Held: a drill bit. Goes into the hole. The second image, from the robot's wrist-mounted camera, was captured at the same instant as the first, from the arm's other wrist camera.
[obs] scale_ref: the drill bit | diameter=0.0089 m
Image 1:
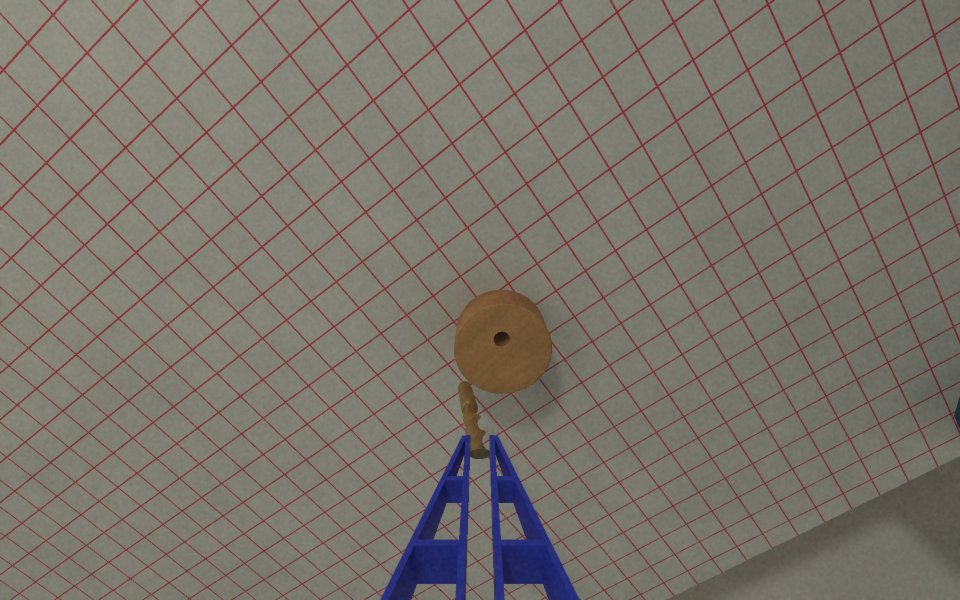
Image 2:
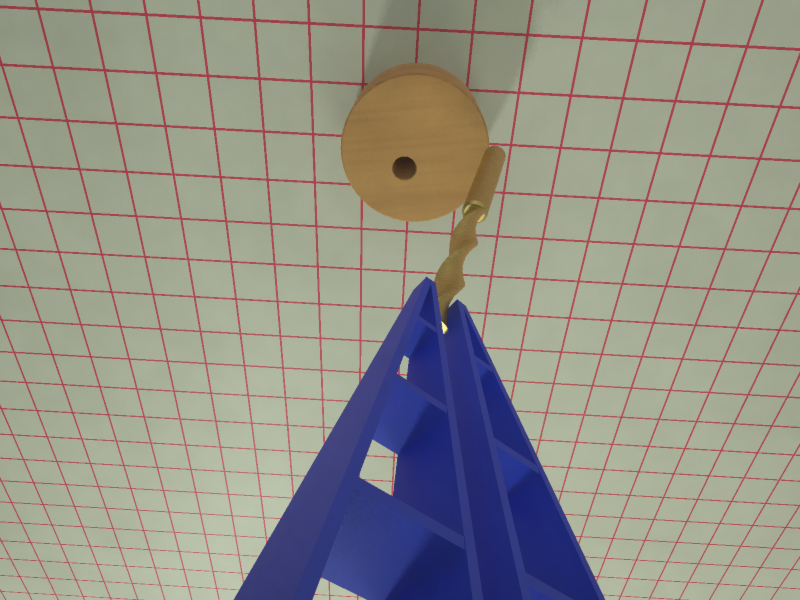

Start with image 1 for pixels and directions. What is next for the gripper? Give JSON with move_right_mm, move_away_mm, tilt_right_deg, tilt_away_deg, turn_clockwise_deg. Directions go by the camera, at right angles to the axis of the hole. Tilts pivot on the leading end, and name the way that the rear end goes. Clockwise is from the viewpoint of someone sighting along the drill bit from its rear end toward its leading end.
{"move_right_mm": 24.3, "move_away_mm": -29.4, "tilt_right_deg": -6, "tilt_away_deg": 16, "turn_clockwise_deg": 0}
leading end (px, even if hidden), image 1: (464, 387)
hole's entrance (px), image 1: (501, 339)
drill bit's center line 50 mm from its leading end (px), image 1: (470, 410)
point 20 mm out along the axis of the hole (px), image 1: (503, 352)
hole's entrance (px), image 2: (404, 168)
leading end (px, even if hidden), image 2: (495, 155)
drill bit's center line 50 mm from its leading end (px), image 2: (473, 216)
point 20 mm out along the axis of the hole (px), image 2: (402, 183)
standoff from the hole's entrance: 8.3 mm
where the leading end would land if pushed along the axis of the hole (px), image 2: (492, 149)
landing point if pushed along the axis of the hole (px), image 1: (465, 381)
